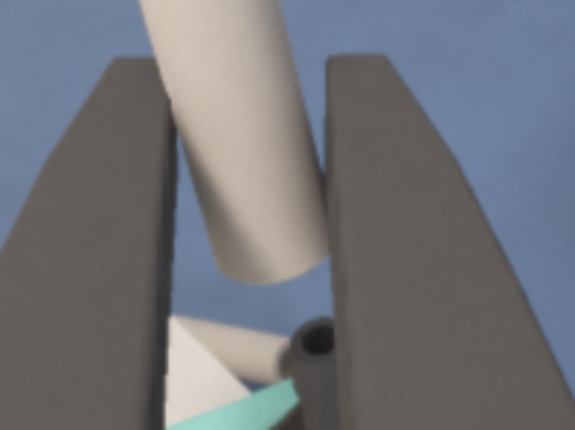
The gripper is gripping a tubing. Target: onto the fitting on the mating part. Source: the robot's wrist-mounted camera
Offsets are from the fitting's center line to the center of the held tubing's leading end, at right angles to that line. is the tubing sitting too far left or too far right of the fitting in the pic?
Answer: too far left

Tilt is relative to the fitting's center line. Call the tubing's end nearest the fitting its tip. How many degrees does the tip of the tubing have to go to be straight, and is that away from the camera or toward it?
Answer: 9°, away from the camera

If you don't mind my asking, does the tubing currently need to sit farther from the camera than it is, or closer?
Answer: farther

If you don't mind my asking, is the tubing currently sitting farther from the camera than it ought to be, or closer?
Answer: closer
